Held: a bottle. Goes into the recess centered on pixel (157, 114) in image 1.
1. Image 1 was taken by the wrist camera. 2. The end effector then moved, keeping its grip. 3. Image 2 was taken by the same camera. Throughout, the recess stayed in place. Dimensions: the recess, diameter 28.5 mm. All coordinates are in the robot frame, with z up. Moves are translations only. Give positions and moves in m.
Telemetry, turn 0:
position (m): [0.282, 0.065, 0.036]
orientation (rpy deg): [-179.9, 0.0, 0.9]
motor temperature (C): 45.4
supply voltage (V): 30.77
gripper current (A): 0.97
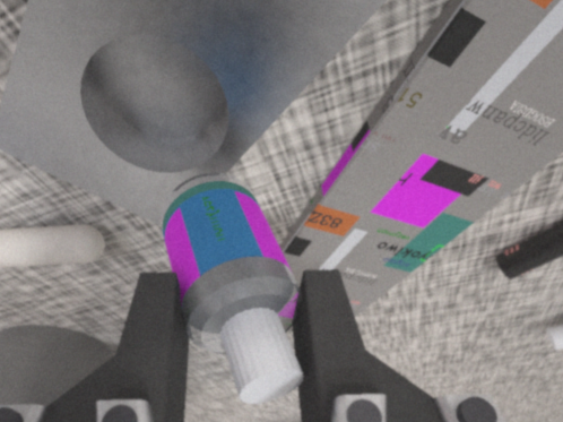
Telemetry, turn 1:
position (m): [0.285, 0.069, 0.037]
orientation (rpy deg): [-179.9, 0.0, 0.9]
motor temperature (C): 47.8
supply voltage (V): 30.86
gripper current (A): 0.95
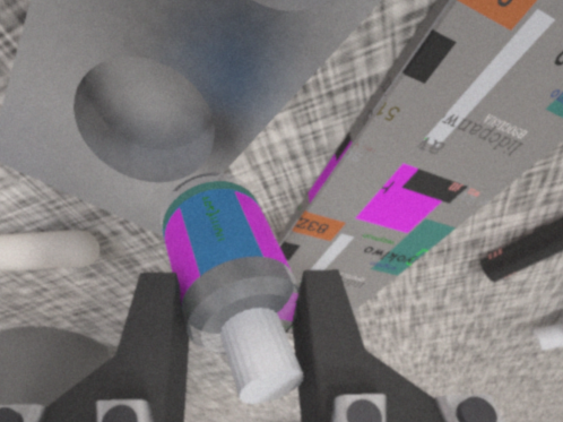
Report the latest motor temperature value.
47.8 C

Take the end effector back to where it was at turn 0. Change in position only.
[-0.003, -0.004, -0.001]
